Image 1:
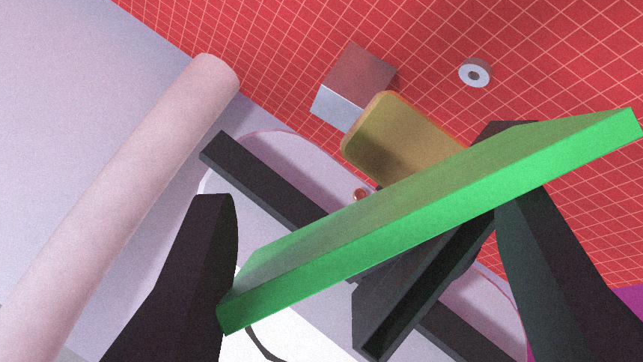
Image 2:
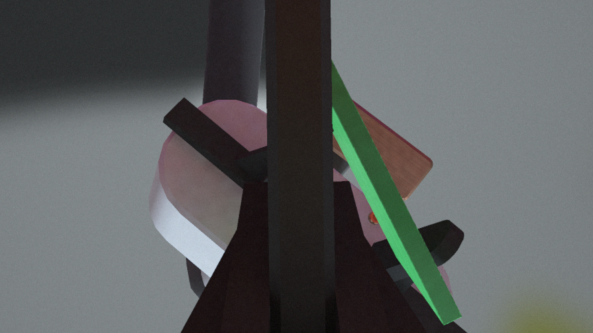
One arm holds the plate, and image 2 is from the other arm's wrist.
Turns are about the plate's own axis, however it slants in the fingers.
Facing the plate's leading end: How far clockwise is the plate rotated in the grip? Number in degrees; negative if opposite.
+23.2
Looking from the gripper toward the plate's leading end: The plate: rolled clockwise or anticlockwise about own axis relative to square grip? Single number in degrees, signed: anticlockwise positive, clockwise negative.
+23.2
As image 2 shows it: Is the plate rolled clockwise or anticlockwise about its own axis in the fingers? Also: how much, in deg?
clockwise, 23.2 degrees
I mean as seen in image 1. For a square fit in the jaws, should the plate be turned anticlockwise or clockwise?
clockwise
